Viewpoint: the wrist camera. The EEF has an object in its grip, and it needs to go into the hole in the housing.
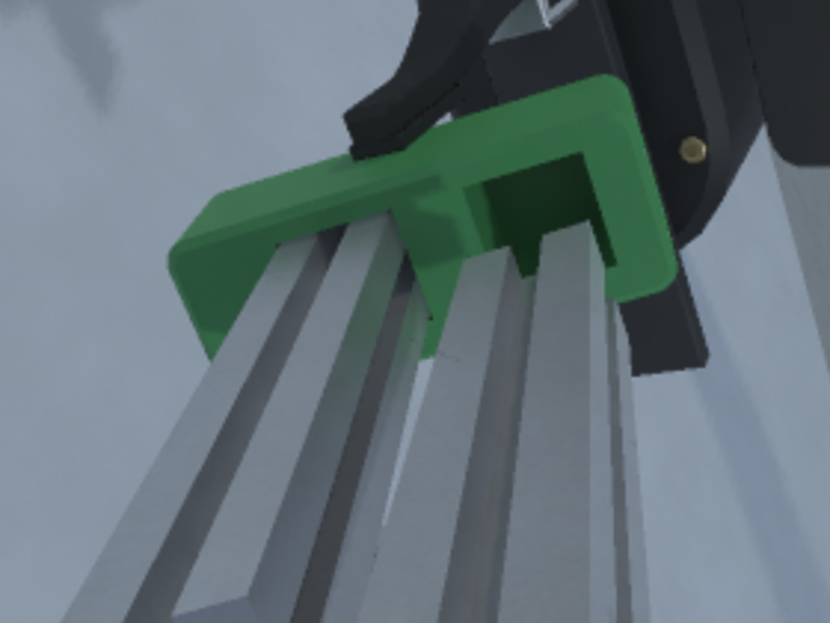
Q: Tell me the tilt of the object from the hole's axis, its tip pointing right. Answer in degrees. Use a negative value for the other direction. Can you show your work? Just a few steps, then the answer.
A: Tip at [547, 300]
50 mm back along its center line: [528, 504]
If it were straight, that would be at [544, 527]
The difference has a component of 16.2 px left
At about 12.5 px/mm, that's 16.2 / 12.5 = 1.3 mm
Its back end leans asin(1.3 / 50) = 1° that way, so its tip points right
So: 1
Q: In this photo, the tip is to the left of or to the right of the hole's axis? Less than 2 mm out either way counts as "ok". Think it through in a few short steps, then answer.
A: Tip at [547, 300], hole at [540, 226]
Gap along the axis ≈ 18.4 mm
Pushed straight in, it lands at [547, 247]
Its miss has a component of 7.2 px right
Scale that way ≈ 7.84 px/mm
Offset = 7.2 / 7.84 = 0.9 mm
So: ok
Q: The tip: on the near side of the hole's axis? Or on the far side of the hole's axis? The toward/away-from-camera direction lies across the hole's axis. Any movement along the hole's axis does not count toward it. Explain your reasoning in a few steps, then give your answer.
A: Tip at [547, 300], hole at [540, 226]
Gap along the axis ≈ 18.4 mm
Pushed straight in, it lands at [547, 247]
Its miss has a component of 20.4 px to the far side
Scale that way ≈ 7.44 px/mm
Offset = 20.4 / 7.44 = 2.7 mm
So: far side
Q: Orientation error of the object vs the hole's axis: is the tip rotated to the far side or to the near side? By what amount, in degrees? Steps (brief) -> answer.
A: If it were straight, the object would be seen about 21° from end-on
It's seen about 19° from end-on
Its back end leans 21 - 19 = 2° to the near side, so its tip points to the far side
So: 2° to the far side
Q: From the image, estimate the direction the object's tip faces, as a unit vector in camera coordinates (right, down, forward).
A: [0.01, -0.34, 0.94]
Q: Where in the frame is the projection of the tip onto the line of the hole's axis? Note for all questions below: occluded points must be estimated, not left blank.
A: [539, 277]
